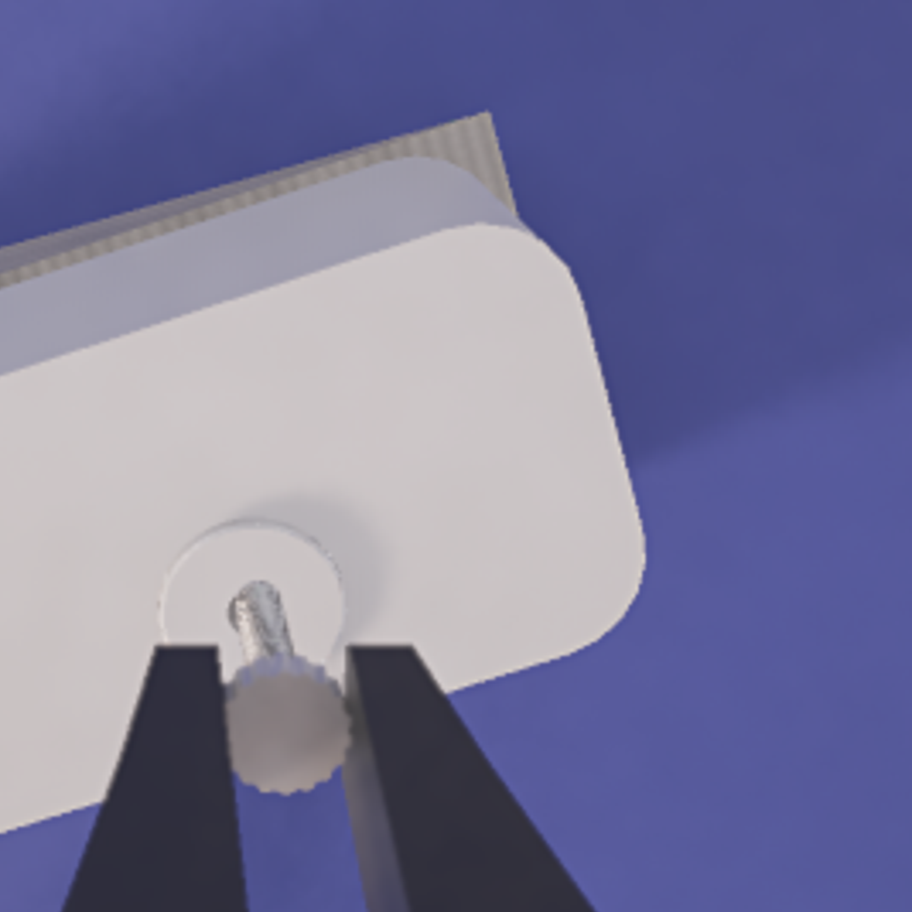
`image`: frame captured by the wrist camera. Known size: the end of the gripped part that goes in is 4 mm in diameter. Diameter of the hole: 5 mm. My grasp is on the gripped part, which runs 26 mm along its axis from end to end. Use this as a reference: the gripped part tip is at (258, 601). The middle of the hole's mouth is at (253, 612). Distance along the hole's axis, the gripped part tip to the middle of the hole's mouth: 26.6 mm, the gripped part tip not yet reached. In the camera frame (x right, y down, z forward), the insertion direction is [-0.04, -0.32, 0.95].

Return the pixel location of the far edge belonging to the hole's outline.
(259, 635)

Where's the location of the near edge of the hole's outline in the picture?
(246, 589)

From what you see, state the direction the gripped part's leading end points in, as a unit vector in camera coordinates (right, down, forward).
[0.00, -0.29, 0.96]

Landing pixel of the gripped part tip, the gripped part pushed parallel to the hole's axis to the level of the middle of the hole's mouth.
(227, 494)

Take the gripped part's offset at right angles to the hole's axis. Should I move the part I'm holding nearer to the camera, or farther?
I should move it farther.

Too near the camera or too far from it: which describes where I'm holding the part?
Too near the camera.

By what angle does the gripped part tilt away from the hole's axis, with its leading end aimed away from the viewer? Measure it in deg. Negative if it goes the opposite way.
2

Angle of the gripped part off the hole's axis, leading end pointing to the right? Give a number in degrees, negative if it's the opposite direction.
2

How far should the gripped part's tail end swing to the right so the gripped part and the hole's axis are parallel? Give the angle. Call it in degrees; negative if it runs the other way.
2
